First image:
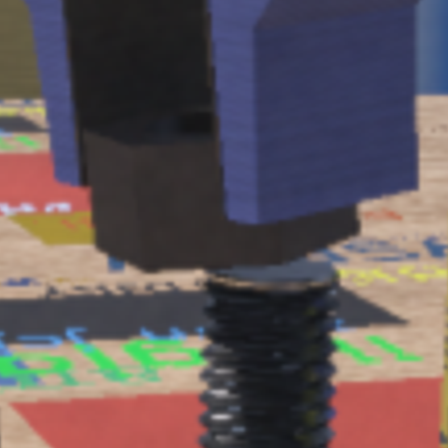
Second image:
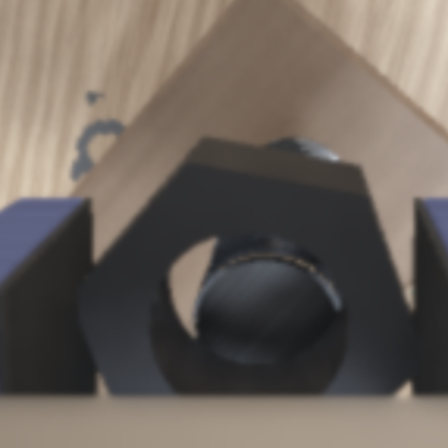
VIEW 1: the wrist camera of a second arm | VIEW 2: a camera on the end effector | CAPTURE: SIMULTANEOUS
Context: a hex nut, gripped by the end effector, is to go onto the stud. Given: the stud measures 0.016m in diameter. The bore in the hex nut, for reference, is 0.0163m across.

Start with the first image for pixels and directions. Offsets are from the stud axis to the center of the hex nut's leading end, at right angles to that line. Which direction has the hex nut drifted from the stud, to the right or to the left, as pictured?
It has drifted to the left.

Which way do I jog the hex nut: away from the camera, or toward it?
away

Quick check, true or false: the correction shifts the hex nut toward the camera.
False

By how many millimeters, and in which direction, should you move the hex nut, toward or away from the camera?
4.2 mm away from the camera

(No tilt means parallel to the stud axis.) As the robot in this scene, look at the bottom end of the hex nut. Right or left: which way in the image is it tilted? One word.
right
